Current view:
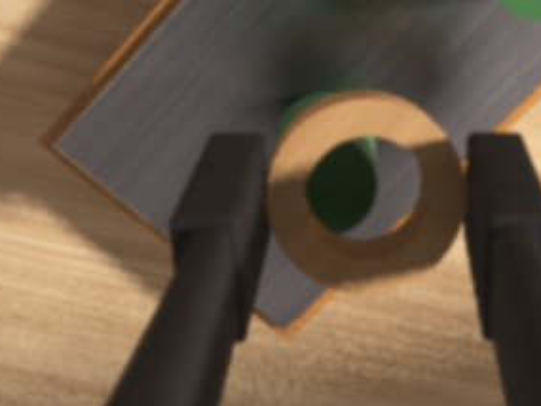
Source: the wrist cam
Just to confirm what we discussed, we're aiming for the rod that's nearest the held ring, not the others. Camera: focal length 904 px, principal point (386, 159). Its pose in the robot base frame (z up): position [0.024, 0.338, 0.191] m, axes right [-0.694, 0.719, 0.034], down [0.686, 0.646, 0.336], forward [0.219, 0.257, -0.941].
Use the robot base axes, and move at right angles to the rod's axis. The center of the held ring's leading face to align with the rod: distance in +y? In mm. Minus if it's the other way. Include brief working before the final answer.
Move right ≈ -6.7 mm, along [-0.66, 0.75, 0.00]
Move away from the camera ≈ 2.1 mm, along [0.75, 0.66, 0.00]
y: -6.7 × 0.75 + 2.1 × 0.66 = -3.6 mm
=> -3.6
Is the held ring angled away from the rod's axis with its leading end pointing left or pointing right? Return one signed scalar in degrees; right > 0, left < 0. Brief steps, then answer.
Leading end at (362, 182)
10 mm back along its center line: (367, 197)
If it were straight, that would be at (363, 206)
The difference has a component of 3.9 px right
At about 6.63 px/mm, that's 3.9 / 6.63 = 0.6 mm
Its rear end leans asin(0.6 / 10) = 3° that way, so its leading end points left
=> -3
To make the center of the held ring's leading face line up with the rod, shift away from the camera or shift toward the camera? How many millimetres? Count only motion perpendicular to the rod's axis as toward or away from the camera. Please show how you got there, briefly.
Leading end at (362, 182), rod at (321, 186)
Gap along the axis ≈ 3.4 mm
Pushed straight on, it lands at (362, 175)
Its miss has a component of 12.1 px toward the camera
Scale that way ≈ 5.65 px/mm
Offset = 12.1 / 5.65 = 2.1 mm
=> away, 2.1 mm
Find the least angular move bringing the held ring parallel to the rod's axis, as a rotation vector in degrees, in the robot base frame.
[-3, 9, 0]
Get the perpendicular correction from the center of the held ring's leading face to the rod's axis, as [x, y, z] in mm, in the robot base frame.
[6.0, -3.6, 0.0]
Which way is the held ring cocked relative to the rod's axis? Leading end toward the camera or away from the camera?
away
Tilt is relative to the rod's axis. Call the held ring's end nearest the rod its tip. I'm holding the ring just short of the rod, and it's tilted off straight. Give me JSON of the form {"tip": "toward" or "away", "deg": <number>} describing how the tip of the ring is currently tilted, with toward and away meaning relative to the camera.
{"tip": "away", "deg": 9}
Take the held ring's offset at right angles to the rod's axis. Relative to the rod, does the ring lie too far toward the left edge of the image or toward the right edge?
It lies too far toward the right edge.
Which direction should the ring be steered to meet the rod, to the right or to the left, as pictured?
It should be steered to the left.
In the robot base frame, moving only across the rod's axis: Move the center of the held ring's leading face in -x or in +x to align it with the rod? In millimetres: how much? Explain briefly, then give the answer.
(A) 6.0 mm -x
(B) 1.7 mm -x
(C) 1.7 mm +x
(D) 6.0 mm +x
Move right ≈ -6.7 mm, along [-0.66, 0.75, 0.00]
Move away from the camera ≈ 2.1 mm, along [0.75, 0.66, 0.00]
x: -6.7 × -0.66 + 2.1 × 0.75 = 6.0 mm
=> D
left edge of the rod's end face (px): (265, 184)
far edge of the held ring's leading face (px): (359, 271)
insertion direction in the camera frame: [-0.03, -0.34, 0.94]
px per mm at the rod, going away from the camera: 5.6
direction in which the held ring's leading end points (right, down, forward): [-0.10, -0.19, 0.98]
